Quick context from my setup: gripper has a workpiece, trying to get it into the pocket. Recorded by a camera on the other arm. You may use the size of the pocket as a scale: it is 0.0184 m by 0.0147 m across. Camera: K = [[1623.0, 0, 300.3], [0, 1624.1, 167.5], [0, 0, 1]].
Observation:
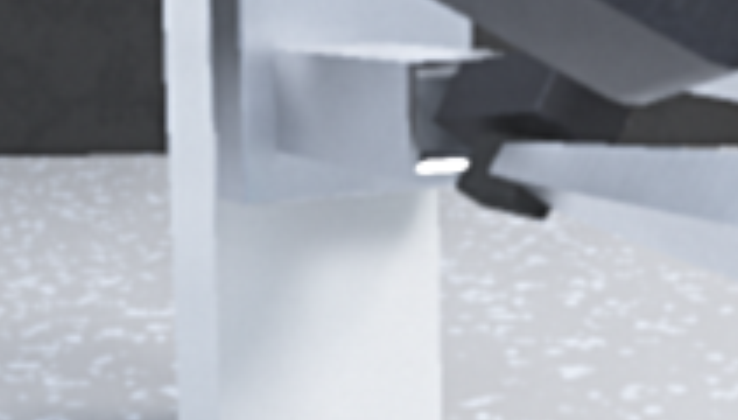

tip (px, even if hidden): [480, 114]
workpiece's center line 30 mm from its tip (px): [585, 103]
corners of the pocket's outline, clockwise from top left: [421, 76], [515, 71], [516, 156], [423, 164]
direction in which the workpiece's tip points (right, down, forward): [-0.42, 0.02, 0.91]
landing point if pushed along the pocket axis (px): [467, 112]
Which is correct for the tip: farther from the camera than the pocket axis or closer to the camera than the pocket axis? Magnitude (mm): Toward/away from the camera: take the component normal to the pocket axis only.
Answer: closer, 1 mm
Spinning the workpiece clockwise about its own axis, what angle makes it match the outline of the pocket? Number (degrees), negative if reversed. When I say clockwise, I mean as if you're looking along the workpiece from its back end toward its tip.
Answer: -34
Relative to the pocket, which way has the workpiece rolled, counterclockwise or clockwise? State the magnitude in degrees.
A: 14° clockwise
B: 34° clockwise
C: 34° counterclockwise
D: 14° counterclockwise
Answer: B
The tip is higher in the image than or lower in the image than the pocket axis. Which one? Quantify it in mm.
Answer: higher, 1 mm
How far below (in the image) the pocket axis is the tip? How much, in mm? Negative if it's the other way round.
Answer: -1
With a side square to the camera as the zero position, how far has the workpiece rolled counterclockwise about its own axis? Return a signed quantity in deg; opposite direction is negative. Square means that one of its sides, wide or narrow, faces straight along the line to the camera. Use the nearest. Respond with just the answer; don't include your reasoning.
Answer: -35
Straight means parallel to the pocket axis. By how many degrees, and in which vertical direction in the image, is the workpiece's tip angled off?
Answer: 7° down
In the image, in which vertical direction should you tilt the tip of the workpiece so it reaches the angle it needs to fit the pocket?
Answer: Up
